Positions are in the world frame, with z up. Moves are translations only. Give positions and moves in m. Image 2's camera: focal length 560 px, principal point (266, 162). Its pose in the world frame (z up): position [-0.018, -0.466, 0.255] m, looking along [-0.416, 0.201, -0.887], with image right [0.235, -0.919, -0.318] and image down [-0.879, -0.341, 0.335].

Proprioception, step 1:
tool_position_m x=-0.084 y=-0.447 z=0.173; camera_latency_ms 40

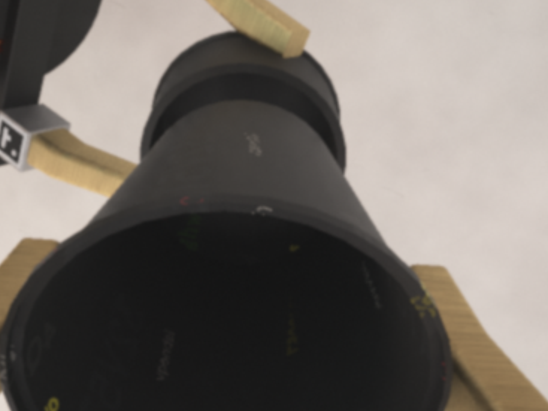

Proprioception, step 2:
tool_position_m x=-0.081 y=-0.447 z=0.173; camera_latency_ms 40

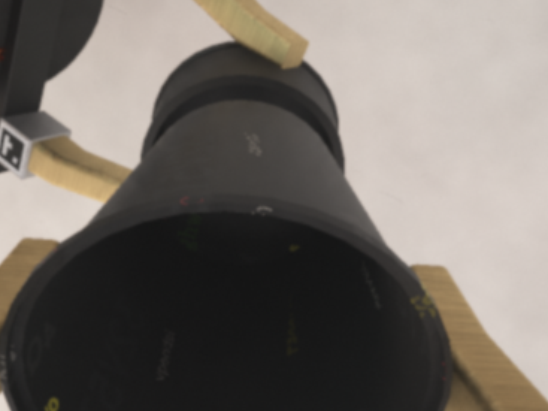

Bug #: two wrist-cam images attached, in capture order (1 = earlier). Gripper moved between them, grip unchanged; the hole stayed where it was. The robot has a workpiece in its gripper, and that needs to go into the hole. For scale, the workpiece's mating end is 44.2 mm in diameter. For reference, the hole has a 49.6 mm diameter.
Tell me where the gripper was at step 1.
x=-0.084 y=-0.447 z=0.173
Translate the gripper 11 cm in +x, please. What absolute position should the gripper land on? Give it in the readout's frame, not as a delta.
x=0.029 y=-0.447 z=0.173
